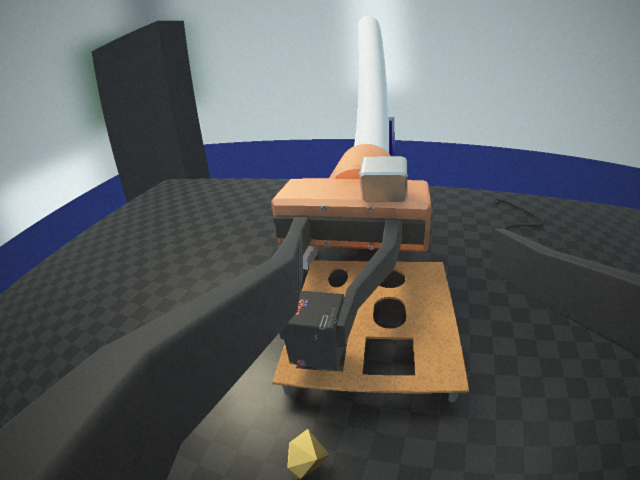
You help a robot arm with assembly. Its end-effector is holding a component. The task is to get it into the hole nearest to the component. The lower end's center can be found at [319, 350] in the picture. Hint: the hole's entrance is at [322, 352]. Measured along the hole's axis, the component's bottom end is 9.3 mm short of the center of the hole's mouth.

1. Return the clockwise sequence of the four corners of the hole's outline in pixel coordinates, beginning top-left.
[305, 334], [348, 337], [343, 371], [295, 368]
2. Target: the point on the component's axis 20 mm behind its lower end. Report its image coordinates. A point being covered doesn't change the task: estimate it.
[315, 324]
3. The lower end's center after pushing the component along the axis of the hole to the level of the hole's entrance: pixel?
[320, 360]
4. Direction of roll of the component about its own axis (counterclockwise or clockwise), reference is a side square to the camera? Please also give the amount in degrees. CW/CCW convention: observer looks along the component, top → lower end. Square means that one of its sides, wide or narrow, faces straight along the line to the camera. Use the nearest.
20 degrees clockwise
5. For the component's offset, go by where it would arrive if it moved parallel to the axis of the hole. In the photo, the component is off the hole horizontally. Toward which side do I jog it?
The right side
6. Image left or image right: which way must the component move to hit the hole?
Image right
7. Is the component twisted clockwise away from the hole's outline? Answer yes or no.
Yes
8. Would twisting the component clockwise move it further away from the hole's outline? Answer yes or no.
Yes
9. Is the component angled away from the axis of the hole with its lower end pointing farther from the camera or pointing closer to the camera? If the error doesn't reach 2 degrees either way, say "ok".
ok
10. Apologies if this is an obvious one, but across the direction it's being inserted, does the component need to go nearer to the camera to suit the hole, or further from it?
further
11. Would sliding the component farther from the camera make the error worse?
No
